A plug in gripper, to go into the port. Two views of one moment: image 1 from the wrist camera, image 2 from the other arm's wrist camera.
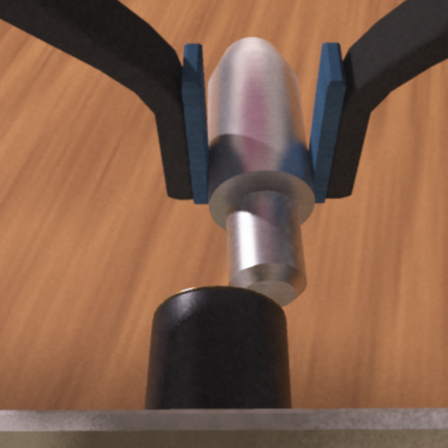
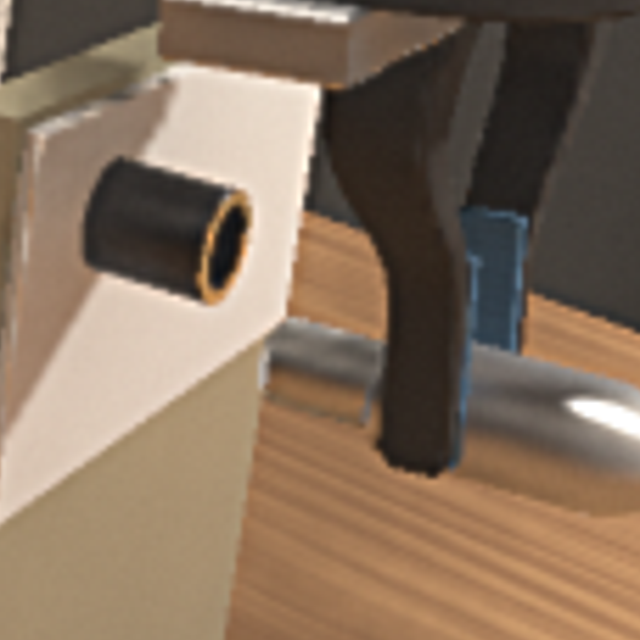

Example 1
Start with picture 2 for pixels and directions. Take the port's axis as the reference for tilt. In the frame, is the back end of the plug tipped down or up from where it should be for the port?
up
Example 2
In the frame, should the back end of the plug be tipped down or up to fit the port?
down
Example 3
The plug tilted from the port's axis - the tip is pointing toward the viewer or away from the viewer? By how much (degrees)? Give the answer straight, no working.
1° toward
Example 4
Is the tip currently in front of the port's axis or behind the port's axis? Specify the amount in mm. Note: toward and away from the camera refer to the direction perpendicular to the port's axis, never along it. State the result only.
1.9 mm in front
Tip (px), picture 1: (268, 295)
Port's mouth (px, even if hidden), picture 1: (219, 323)
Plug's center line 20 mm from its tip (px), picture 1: (259, 173)
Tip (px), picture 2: (269, 356)
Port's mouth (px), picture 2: (226, 247)
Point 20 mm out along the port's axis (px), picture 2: (394, 296)
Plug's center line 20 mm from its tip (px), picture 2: (445, 404)
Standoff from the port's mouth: 9.0 mm
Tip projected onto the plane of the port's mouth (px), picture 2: (195, 333)
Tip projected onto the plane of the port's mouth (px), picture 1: (271, 362)
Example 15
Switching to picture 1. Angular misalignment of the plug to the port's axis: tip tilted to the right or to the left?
Right
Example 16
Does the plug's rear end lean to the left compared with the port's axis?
Yes
